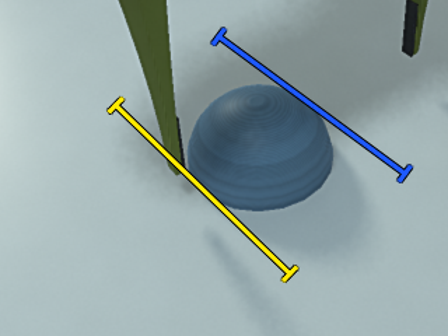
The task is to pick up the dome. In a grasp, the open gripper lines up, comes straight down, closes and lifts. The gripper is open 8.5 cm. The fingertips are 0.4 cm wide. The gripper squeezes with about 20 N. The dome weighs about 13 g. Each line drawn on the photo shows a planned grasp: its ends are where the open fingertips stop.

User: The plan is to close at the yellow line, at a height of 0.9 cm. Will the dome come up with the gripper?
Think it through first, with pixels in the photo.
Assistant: Open fingertips: [115, 105] and [289, 273]
Way in: clear.
Between the pads: nothing. They close 0.4 cm to the side of it.
Answer: No.
